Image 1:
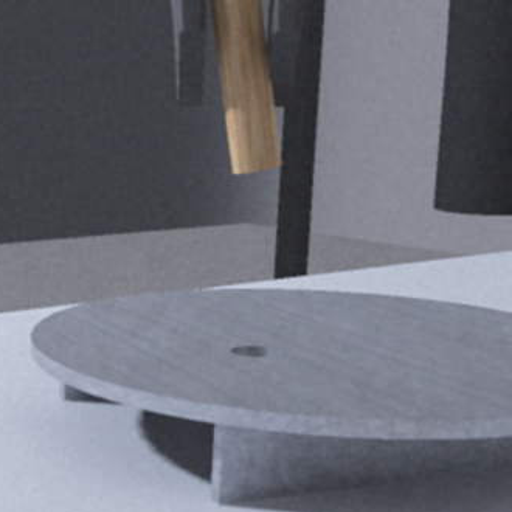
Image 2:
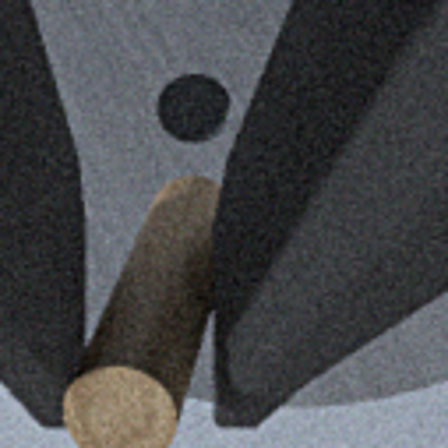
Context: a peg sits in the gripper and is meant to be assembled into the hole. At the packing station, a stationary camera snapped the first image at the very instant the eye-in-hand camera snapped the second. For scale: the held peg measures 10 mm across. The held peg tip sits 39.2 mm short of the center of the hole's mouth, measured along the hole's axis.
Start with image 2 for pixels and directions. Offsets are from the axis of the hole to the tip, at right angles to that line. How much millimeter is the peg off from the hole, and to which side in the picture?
1.8 mm to the left
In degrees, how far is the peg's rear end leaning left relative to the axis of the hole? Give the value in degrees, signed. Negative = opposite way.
10
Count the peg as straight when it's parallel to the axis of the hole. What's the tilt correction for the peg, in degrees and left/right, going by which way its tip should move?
10° left
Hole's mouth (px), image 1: [255, 351]
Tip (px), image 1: [257, 169]
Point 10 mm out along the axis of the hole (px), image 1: [258, 306]
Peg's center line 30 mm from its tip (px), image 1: [238, 23]
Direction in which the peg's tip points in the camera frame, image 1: [0.18, 0.96, 0.20]
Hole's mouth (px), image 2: [194, 108]
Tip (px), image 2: [194, 215]
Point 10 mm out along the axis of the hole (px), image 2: [197, 131]
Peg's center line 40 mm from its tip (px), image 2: [132, 383]
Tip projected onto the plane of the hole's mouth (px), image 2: [181, 111]
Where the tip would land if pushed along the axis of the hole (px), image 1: [247, 351]
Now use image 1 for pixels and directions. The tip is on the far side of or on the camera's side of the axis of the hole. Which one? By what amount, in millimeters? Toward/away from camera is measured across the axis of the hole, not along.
Camera's side, 0.6 mm
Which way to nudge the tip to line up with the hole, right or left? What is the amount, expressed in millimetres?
Right, 1.7 mm
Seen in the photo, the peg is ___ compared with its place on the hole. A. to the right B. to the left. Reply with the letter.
B
